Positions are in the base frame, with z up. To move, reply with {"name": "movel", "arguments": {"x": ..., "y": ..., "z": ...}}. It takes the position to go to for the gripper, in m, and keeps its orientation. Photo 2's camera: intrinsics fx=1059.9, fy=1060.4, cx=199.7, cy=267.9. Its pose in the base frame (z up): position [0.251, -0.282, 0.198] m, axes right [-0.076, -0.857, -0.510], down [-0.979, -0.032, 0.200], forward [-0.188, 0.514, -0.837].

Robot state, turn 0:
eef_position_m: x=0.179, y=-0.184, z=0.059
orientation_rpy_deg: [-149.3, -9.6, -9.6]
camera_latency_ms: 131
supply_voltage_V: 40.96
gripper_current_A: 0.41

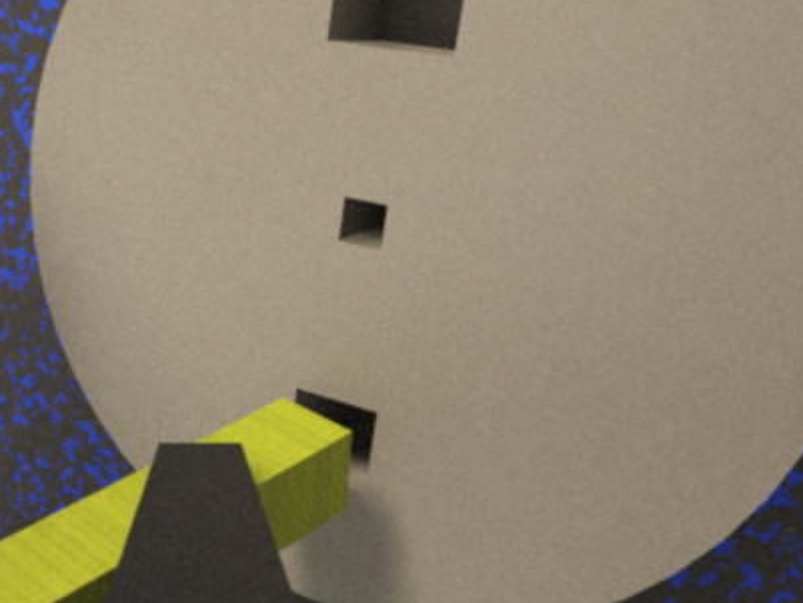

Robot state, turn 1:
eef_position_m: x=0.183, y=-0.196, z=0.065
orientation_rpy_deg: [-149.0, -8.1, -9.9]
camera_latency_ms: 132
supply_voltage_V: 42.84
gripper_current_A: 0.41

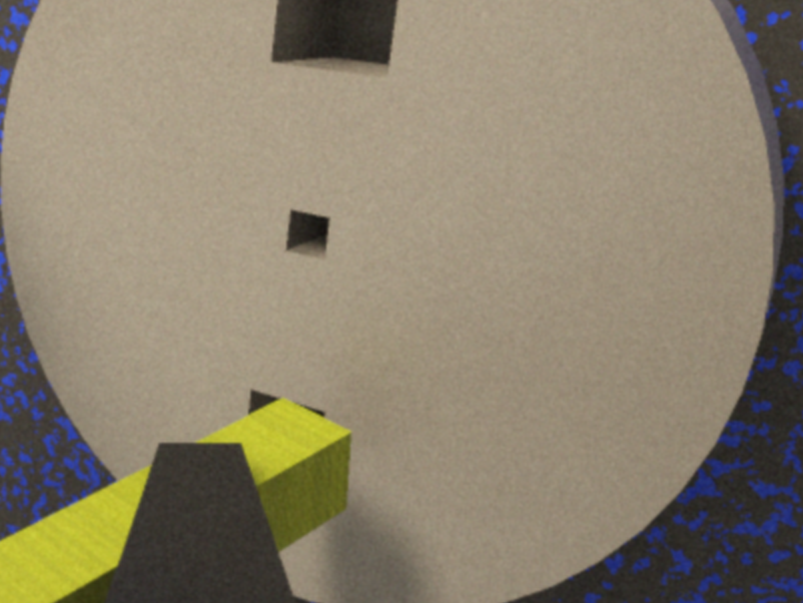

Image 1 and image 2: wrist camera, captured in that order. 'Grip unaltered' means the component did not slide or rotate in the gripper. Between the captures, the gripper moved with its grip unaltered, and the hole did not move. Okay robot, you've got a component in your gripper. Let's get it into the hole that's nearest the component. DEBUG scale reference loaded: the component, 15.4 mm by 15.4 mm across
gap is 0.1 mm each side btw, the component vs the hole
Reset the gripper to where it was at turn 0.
{"name": "movel", "arguments": {"x": 0.179, "y": -0.184, "z": 0.059}}
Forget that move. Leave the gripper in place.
{"name": "movel", "arguments": {"x": 0.183, "y": -0.196, "z": 0.065}}
